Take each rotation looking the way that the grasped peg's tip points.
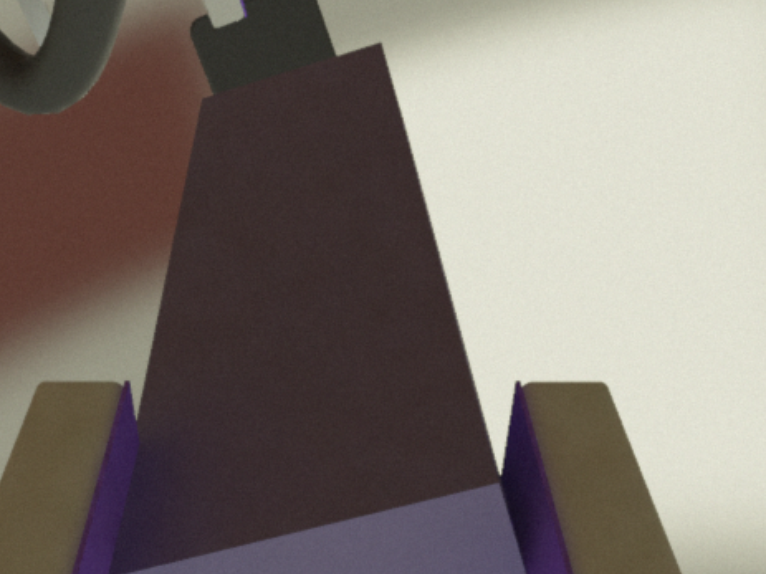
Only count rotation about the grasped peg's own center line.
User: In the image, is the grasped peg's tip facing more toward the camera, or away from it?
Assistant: Away
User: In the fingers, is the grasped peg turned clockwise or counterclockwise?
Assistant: Counterclockwise
